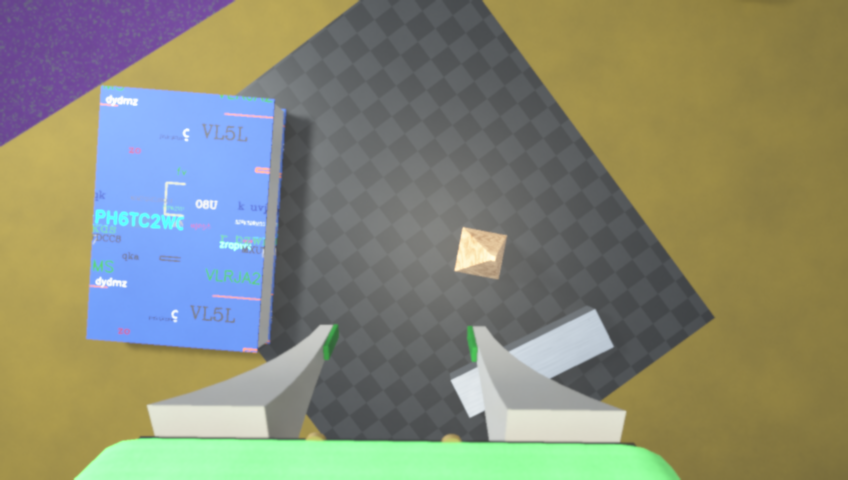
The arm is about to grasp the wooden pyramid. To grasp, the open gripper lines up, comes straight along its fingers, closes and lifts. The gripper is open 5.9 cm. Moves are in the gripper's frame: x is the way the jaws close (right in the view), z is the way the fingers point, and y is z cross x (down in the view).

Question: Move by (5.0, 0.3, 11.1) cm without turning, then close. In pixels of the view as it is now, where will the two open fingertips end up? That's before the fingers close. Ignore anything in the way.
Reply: (439, 258) and (516, 259)

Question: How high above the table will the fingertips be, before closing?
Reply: 2.8 cm

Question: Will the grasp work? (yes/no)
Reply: yes
